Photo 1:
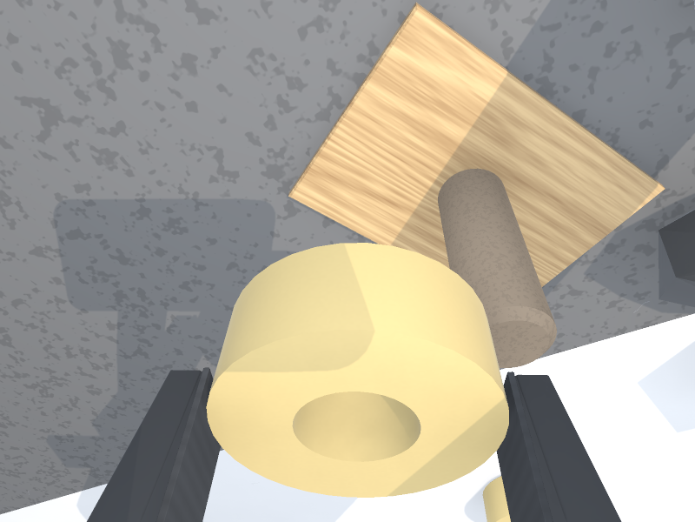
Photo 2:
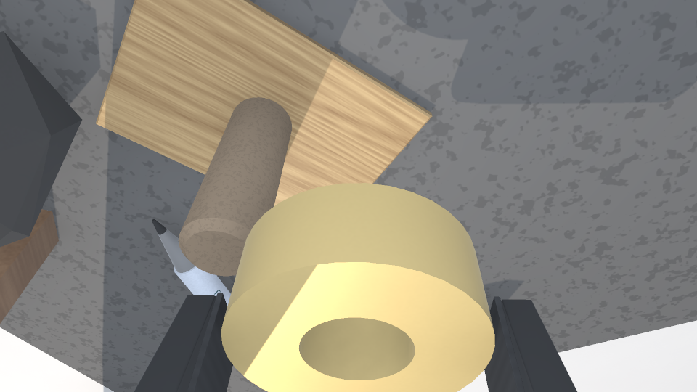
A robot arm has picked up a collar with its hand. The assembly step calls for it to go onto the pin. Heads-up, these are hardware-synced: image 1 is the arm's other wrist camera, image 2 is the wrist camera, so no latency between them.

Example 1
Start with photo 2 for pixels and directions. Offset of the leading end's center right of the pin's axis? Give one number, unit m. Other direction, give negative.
0.0316

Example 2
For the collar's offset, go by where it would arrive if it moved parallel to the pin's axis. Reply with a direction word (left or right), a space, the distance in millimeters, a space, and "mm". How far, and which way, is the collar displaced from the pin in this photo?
right 31.6 mm

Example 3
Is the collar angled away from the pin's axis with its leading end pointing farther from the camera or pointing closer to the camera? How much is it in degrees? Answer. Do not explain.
0°

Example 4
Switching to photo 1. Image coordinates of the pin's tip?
x=511, y=345

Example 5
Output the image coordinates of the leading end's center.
x=358, y=341

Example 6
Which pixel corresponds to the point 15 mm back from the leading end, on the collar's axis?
x=357, y=405

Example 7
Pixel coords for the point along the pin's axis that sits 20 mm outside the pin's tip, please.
x=535, y=432

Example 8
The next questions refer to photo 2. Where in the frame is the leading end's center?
x=358, y=271

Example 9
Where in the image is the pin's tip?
x=218, y=254

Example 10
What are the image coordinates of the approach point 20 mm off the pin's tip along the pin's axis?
x=193, y=331

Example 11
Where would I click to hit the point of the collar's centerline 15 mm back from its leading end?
x=357, y=329

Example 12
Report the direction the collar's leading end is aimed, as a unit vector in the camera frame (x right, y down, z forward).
[0.03, -0.65, 0.76]

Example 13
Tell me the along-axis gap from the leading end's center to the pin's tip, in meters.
0.0019 m

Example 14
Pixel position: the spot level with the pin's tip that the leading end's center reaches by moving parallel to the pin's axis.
x=358, y=264

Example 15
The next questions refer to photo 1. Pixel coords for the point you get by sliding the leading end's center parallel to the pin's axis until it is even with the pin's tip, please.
x=358, y=334
